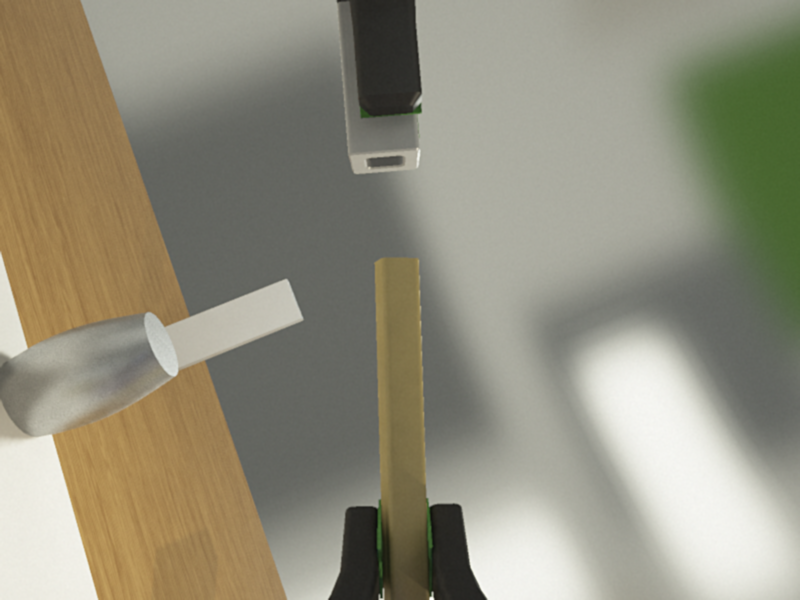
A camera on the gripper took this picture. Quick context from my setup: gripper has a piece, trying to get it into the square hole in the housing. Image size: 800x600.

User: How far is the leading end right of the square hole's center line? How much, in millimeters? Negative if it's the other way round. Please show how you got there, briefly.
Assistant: Leading end at [396, 260], square hole at [385, 162]
Gap along the axis ≈ 25.1 mm
Pushed straight in, it lands at [387, 149]
Its miss has a component of 3.3 px right
Scale that way ≈ 4.32 px/mm
Offset = 3.3 / 4.32 = 0.8 mm
Answer: 0.8
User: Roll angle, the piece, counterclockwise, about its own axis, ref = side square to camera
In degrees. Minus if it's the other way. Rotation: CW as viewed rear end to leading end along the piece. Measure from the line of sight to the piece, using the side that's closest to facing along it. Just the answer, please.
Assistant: -16
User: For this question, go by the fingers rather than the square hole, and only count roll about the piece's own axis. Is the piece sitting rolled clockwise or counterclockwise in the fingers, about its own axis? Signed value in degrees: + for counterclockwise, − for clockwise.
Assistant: -16
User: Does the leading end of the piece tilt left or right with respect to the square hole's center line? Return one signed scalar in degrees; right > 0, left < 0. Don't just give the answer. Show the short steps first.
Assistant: Leading end at [396, 260]
50 mm back along its center line: [403, 492]
If it were straight, that would be at [415, 490]
The difference has a component of 11.9 px left
At about 4.67 px/mm, that's 11.9 / 4.67 = 2.5 mm
Its rear end leans asin(2.5 / 50) = 3° that way, so its leading end points right
Answer: 3
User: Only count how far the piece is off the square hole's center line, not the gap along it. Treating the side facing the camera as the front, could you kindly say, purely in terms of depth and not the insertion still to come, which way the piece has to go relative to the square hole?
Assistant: Toward the back
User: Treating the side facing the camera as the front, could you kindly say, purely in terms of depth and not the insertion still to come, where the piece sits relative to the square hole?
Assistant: In front of it
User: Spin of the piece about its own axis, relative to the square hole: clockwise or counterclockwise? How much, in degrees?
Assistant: 16° clockwise
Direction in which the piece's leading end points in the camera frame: [-0.03, -1.00, 0.09]
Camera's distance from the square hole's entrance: 15.1 cm
